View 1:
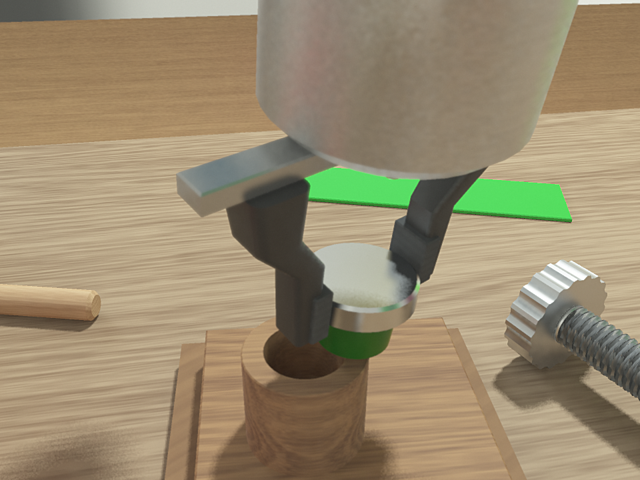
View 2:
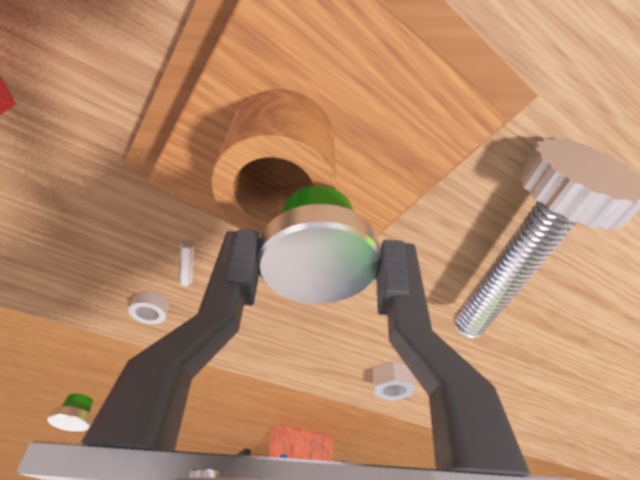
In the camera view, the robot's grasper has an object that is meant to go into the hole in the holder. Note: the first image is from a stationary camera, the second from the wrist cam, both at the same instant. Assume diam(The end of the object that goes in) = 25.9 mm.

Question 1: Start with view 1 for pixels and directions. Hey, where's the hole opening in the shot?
(305, 350)

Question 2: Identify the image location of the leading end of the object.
(352, 333)

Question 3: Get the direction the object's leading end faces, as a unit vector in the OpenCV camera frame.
[-0.07, 0.85, 0.52]

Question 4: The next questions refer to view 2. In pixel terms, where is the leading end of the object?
(317, 214)

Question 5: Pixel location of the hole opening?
(274, 192)

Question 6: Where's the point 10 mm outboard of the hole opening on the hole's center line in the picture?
(271, 211)

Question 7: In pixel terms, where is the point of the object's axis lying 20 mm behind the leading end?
(319, 259)

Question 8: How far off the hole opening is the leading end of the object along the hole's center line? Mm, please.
2.9 mm

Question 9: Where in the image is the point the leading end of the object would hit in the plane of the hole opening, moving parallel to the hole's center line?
(317, 209)

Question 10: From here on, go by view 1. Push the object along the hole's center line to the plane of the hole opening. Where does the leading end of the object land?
(352, 341)

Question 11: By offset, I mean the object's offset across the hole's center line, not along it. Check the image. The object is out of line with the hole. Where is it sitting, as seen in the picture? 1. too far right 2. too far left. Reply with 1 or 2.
1

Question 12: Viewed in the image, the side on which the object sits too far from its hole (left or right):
Right

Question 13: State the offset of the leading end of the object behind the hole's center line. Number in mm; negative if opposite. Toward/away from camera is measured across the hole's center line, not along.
5.0

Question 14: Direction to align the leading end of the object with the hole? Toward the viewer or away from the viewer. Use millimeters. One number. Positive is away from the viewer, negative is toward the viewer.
-5.0

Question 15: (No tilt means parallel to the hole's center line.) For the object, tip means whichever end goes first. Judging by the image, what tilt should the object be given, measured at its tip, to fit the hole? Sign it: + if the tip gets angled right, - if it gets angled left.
4°

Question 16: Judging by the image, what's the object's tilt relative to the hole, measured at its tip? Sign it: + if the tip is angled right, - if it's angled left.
-4°
